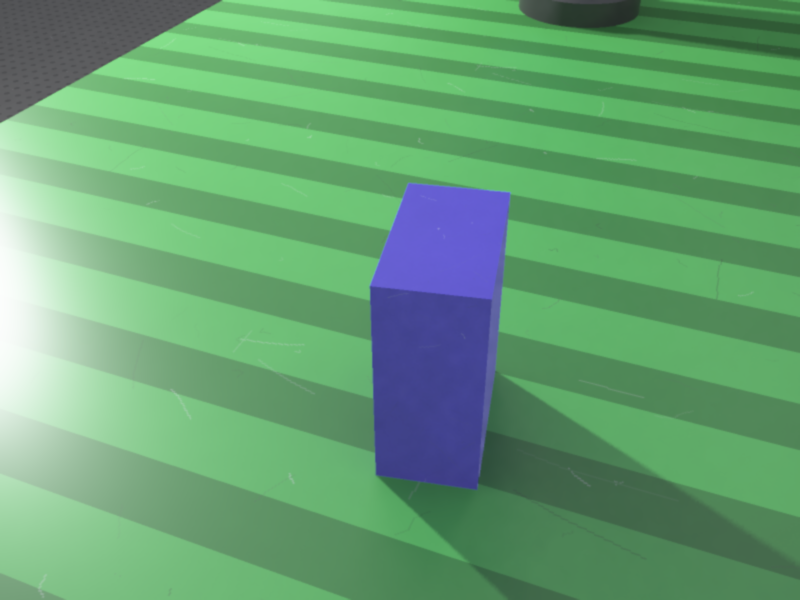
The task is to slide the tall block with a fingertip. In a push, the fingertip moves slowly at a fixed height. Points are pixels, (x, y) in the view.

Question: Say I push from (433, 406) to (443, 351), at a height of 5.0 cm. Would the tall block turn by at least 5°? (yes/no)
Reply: no
